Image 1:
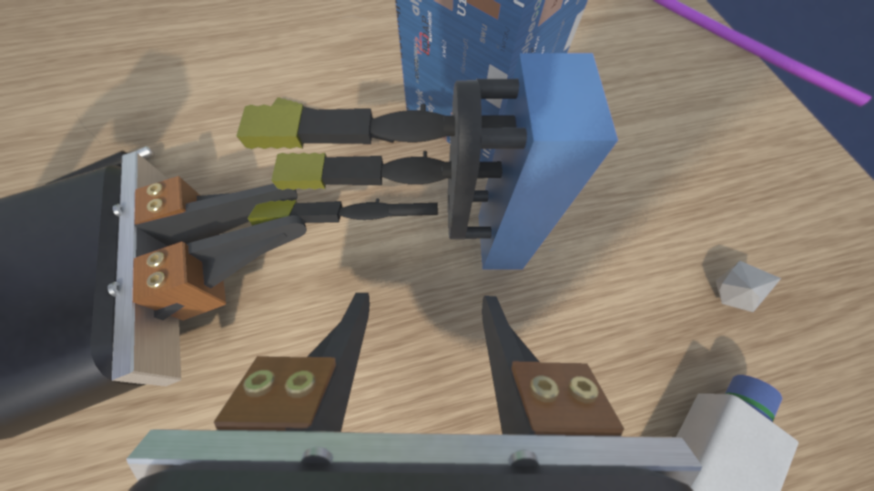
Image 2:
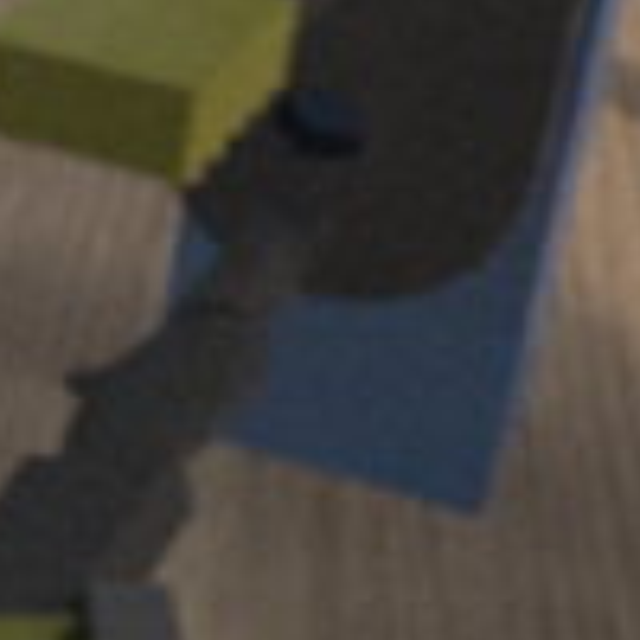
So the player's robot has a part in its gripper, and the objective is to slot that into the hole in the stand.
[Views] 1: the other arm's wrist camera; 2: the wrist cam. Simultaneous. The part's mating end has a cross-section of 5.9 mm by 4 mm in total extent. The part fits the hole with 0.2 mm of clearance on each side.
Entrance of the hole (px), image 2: (317, 128)
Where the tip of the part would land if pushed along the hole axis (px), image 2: (306, 197)
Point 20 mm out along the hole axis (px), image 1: (397, 201)
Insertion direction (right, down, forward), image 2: [0.36, -0.35, 0.86]
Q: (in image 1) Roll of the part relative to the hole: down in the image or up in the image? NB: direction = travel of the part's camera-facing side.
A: Up
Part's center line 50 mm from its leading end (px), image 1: (314, 212)
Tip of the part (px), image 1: (438, 208)
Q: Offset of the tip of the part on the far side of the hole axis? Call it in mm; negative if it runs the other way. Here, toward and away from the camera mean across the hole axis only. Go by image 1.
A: 4.5
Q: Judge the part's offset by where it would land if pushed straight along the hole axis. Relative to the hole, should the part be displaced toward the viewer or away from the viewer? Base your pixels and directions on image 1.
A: Toward the viewer
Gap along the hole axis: 4.2 mm
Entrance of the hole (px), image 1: (448, 201)
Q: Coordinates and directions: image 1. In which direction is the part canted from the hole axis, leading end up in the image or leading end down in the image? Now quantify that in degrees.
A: Up, 1°
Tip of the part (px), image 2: (290, 217)
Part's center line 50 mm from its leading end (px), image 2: (43, 576)
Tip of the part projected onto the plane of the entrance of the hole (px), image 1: (448, 208)
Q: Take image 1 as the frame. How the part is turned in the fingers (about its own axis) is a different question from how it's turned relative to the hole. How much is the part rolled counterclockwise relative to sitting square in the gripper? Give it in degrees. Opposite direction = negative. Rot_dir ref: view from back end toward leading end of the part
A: 18
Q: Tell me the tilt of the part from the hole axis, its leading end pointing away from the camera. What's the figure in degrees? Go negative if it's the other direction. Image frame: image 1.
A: -1
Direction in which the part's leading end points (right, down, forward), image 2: [0.36, -0.37, 0.86]
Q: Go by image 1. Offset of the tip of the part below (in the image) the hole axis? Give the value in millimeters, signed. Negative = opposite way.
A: 2.8
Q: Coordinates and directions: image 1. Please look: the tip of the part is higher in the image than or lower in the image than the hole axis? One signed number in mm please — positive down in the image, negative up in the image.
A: 2.8
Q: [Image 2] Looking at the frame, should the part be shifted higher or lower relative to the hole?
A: Higher
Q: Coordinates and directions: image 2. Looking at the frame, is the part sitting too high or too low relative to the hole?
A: Too low
